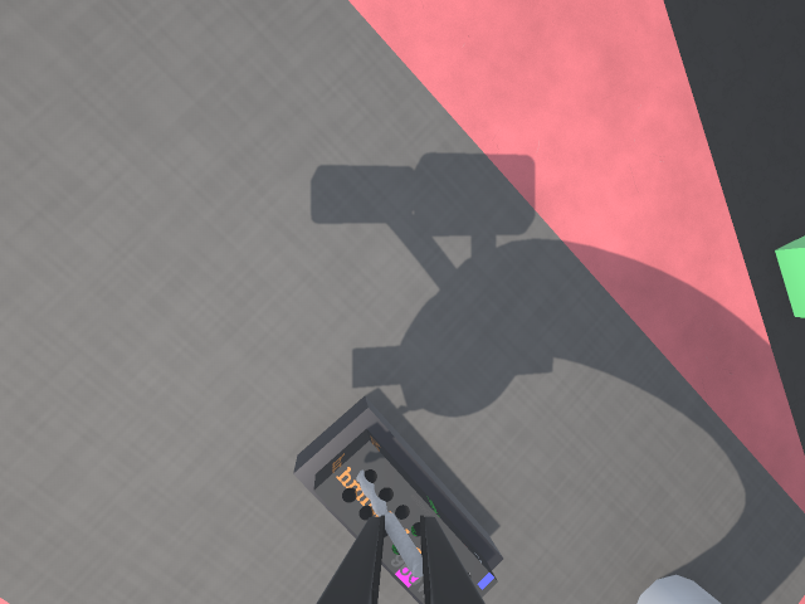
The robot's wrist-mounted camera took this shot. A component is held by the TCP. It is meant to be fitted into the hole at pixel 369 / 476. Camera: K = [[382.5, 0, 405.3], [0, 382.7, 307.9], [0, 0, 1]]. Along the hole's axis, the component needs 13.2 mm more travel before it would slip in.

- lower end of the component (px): [360, 475]
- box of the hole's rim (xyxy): [362, 469, 377, 484]
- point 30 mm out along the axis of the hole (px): [375, 509]
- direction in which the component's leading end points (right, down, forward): [-0.42, -0.10, 0.90]
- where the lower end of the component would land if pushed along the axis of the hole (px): [358, 463]
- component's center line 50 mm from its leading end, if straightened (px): [369, 543]
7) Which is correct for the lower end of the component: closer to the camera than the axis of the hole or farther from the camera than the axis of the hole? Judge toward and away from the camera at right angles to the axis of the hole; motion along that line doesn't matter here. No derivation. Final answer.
closer
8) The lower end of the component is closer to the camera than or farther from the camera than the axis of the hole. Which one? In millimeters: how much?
closer, 8.4 mm
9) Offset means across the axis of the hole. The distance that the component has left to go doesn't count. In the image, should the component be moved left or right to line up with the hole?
Right
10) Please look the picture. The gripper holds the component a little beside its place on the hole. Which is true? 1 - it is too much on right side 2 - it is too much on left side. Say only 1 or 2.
2
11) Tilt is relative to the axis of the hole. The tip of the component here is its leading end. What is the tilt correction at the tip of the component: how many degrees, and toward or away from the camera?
6° away from the camera
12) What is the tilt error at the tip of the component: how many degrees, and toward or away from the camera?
6° toward the camera
